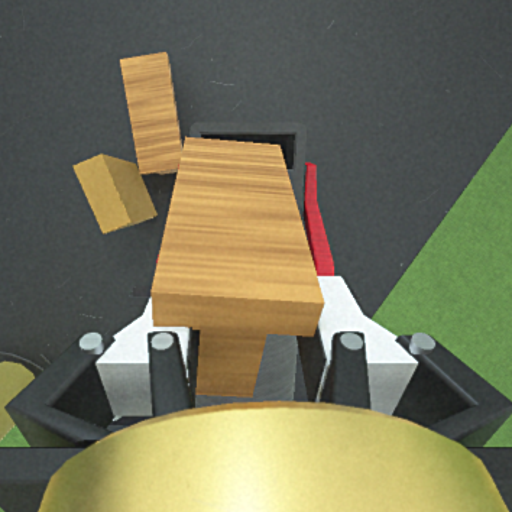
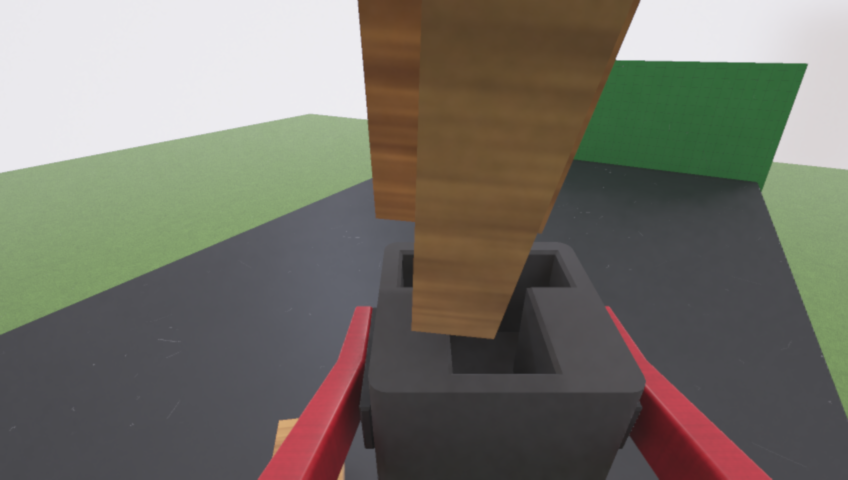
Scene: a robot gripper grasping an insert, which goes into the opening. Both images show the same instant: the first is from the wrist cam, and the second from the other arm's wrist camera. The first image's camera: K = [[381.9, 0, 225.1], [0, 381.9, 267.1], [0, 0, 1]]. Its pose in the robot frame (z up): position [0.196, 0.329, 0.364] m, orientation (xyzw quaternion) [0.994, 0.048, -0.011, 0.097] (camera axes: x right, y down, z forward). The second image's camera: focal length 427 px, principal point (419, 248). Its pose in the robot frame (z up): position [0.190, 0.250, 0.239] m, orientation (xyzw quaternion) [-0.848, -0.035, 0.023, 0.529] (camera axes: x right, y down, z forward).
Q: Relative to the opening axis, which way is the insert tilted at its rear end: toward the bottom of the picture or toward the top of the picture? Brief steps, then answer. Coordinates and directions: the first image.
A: Tip at (228, 184)
50 mm back along its center line: (229, 255)
If it were straight, that would be at (224, 199)
The difference has a component of 58.6 px toward the bottom of the picture
At about 3.15 px/mm, that's 58.6 / 3.15 = 18.6 mm
Its rear end leans asin(18.6 / 50) = 22° that way, so its tip points toward the top of the picture
Answer: Down

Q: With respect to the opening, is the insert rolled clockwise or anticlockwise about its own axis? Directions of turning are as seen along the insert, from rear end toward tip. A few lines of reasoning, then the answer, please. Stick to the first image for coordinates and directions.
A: Across its tip, its midline runs from (184, 180) to (272, 187)
Matched to the opening, that would run from (184, 184) to (272, 184)
So it's rolled about 5° clockwise
Answer: Clockwise

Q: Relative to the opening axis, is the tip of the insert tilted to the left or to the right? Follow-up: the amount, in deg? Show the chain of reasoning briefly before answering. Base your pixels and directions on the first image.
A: Tip at (228, 184)
50 mm back along its center line: (229, 255)
If it were straight, that would be at (224, 199)
The difference has a component of 4.3 px to the right
At about 3.2 px/mm, that's 4.3 / 3.2 = 1.3 mm
Its rear end leans asin(1.3 / 50) = 1° that way, so its tip points to the left
Answer: Left, 1°

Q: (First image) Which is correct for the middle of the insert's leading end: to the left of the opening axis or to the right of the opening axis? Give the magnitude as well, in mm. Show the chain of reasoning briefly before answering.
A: Tip at (228, 184), opening at (246, 182)
Gap along the axis ≈ 12.6 mm
Pushed straight in, it lands at (229, 181)
Its miss has a component of 17.9 px to the left
Scale that way ≈ 2.19 px/mm
Offset = 17.9 / 2.19 = 8.2 mm
Answer: Left, 8.2 mm
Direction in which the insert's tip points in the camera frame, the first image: [0.00, -0.63, 0.78]
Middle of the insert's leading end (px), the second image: (456, 254)
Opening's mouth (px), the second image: (489, 300)
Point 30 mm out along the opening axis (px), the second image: (503, 178)
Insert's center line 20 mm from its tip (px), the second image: (468, 189)
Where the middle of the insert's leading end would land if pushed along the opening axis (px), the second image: (454, 299)
